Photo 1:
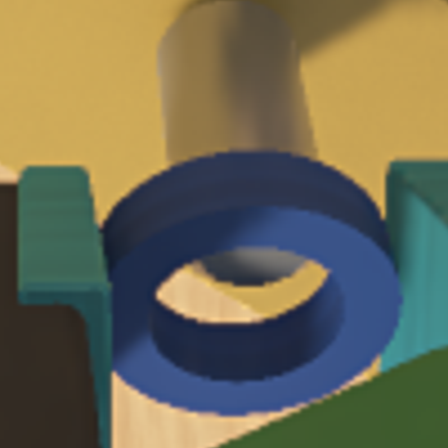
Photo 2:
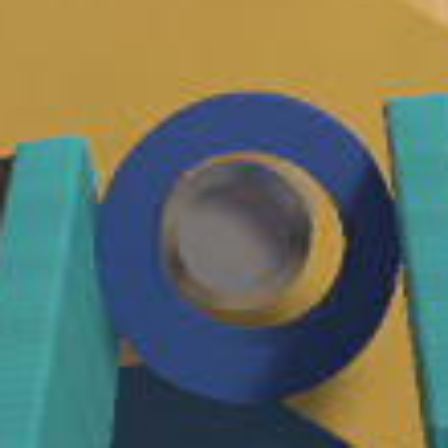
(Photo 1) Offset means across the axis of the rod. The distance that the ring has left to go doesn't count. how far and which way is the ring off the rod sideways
1.8 mm left
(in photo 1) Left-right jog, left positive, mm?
-1.8 mm
